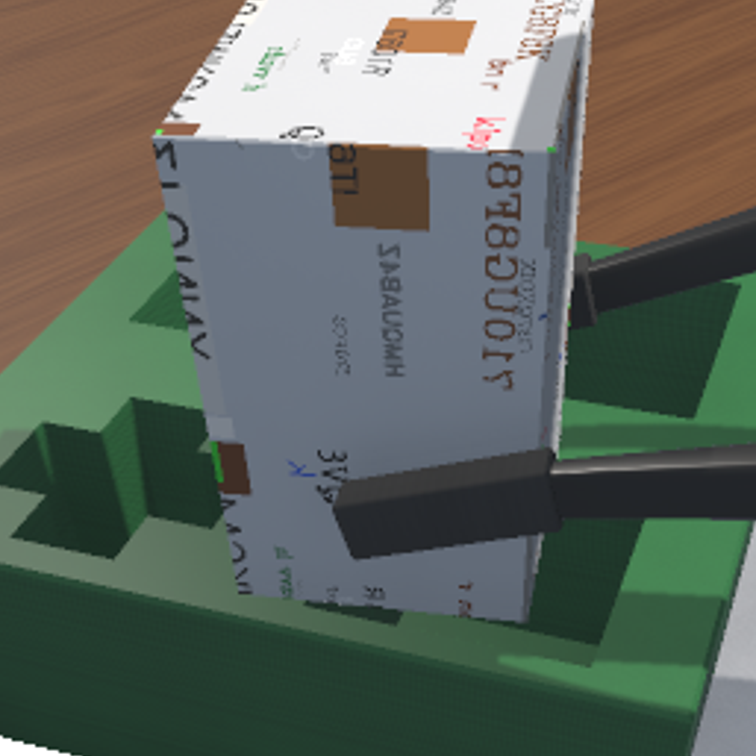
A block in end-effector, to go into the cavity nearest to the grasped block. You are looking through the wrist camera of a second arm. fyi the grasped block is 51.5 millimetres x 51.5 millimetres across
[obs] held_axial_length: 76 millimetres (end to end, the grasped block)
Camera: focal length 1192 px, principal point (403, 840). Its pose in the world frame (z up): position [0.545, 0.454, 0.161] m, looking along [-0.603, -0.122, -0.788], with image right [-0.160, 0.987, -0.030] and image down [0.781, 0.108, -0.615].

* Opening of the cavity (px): (487, 544)
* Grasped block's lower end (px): (407, 516)
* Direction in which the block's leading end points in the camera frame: [0.04, 0.60, 0.80]
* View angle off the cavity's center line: 52°
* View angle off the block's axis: 52°
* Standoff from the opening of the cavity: 1.5 mm
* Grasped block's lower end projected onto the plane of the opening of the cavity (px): (407, 523)
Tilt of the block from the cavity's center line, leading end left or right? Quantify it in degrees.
0°
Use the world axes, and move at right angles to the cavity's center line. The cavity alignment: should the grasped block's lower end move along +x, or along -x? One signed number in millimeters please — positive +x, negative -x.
+4.2
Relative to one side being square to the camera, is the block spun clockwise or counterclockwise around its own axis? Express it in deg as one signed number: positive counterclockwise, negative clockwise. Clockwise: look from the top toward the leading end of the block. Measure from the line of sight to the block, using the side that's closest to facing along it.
-12
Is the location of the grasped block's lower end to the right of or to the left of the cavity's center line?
Left
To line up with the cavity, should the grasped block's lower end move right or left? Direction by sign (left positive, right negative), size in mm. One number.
-14.9
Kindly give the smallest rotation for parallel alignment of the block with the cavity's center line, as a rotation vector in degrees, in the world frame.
[0, -1, 0]
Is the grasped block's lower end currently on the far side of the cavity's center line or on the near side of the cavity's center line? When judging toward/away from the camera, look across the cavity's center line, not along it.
Far side
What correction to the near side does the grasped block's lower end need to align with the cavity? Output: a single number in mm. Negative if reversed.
+6.4
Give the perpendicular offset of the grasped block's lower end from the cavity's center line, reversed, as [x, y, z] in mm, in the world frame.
[4.2, 15.6, 0.0]
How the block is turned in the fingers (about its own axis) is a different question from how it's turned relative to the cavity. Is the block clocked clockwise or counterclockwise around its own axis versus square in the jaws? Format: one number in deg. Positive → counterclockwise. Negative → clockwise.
0
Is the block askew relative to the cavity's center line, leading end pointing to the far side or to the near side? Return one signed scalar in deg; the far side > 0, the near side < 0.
+1
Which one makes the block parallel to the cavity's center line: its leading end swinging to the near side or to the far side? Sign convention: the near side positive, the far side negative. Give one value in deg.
+1
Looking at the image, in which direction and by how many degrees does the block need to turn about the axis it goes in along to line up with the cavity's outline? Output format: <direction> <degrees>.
clockwise 9
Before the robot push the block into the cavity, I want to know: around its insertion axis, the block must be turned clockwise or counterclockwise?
Clockwise
